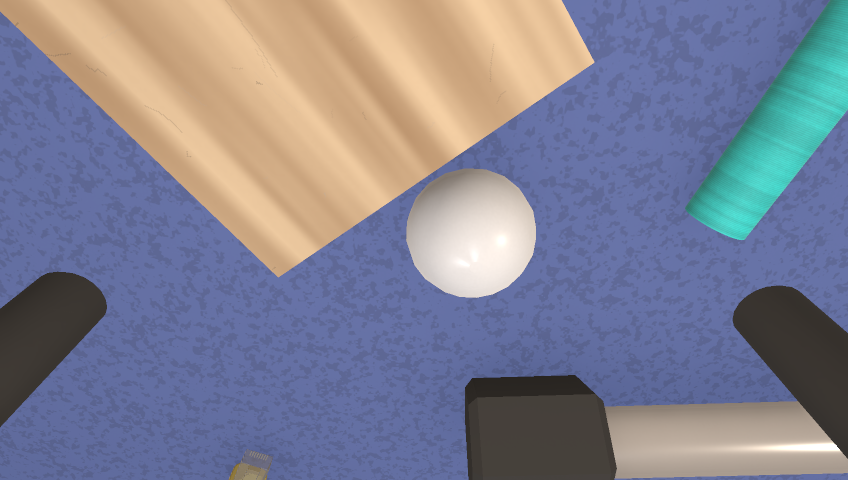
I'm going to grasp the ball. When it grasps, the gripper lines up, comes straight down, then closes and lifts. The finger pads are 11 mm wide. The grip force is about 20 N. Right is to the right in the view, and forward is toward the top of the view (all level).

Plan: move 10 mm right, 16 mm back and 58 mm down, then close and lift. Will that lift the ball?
Yes
